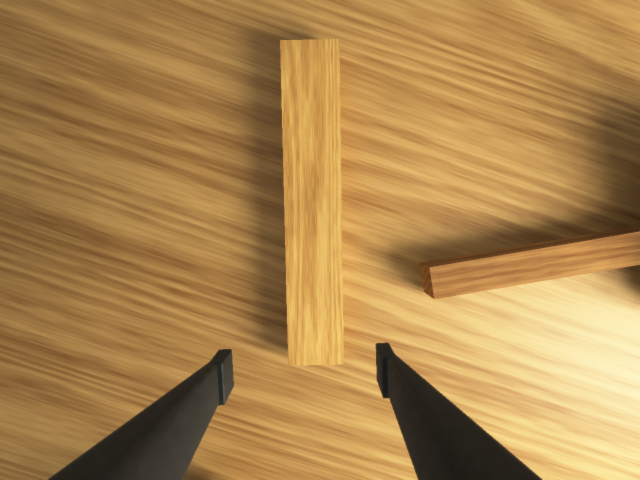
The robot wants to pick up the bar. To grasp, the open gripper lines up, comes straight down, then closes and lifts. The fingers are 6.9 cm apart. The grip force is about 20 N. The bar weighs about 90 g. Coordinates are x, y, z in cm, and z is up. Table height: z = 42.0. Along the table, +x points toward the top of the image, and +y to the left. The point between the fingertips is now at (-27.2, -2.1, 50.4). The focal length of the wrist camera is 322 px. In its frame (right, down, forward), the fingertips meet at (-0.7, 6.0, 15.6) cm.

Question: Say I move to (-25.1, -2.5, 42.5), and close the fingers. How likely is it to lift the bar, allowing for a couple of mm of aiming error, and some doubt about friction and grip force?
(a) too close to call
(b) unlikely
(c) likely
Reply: c
